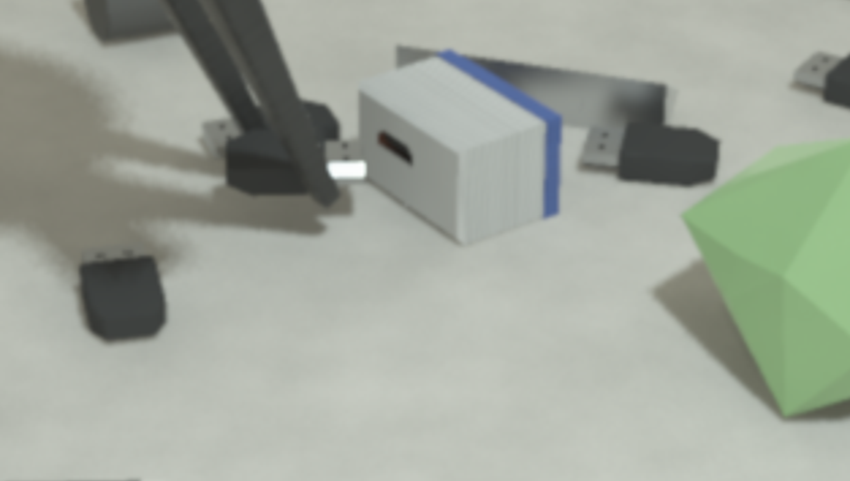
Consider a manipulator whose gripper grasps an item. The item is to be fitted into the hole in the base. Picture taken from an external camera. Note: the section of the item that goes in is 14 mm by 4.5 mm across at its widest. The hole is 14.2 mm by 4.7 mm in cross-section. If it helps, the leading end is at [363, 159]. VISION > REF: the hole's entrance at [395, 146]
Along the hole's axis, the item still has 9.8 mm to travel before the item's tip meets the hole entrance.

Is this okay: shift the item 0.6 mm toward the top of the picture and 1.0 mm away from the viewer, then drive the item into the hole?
Not yet. Swing the item's rear end 17 degrees toward the bottom of the picture and 28 degrees toward the viewer, pivoting on its leading end. Twist it 5 degrees anticlockwise, as seen from its rear end. Then make that move, and push it straight in.
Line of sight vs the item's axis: 88 degrees
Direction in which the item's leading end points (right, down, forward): [1.00, -0.03, 0.02]
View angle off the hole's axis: 59 degrees
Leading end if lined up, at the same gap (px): [361, 158]
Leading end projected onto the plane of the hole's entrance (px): [398, 148]
